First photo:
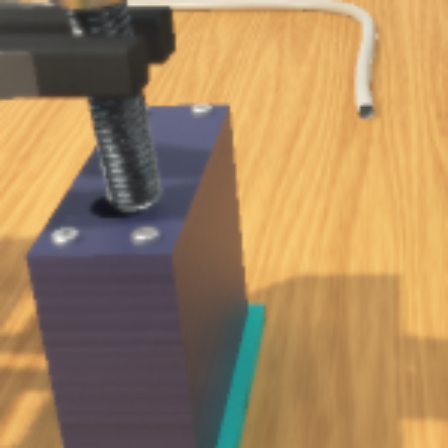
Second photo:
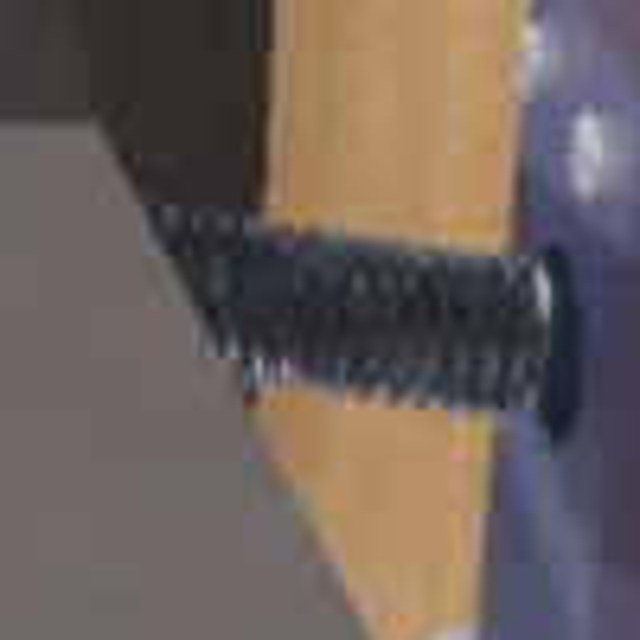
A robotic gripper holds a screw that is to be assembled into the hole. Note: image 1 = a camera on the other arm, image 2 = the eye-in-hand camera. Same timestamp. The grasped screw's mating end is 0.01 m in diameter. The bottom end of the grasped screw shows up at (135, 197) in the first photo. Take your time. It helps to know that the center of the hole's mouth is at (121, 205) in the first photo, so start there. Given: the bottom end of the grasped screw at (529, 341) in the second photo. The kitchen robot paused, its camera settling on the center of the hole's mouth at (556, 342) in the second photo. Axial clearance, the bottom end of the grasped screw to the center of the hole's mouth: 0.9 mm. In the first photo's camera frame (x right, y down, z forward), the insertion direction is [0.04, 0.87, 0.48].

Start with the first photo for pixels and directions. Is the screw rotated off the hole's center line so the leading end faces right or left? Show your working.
Leading end at (135, 197)
30 mm back along its center line: (106, 47)
If it were straight, that would be at (113, 36)
The difference has a component of 8.9 px left
At about 6.03 px/mm, that's 8.9 / 6.03 = 1.5 mm
Its rear end leans asin(1.5 / 30) = 3° that way, so its leading end points right
Answer: right
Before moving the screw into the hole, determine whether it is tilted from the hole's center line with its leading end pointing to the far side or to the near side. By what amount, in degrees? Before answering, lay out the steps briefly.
If it were straight, the screw would be seen about 66° from end-on
It's seen about 58° from end-on
Its rear end leans 66 - 58 = 8° to the near side, so its leading end points to the far side
Answer: 8 degrees to the far side
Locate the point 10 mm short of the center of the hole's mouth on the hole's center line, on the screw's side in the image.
(113, 154)
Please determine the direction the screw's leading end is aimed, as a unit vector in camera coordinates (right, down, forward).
[0.06, 0.79, 0.62]
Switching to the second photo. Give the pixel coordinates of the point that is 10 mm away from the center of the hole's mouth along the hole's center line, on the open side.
(378, 342)
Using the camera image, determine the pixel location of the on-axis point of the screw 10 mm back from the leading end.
(358, 317)
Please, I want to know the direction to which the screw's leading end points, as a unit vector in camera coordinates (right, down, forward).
[0.99, 0.15, 0.06]
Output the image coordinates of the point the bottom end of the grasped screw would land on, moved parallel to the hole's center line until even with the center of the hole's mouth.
(544, 341)
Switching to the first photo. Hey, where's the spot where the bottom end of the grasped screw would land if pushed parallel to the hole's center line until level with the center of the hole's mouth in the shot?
(136, 202)
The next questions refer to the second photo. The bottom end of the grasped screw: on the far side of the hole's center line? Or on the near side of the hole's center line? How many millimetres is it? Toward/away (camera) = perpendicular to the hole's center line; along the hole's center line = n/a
2.9 mm to the far side
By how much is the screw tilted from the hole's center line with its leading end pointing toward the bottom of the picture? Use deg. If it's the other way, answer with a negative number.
8
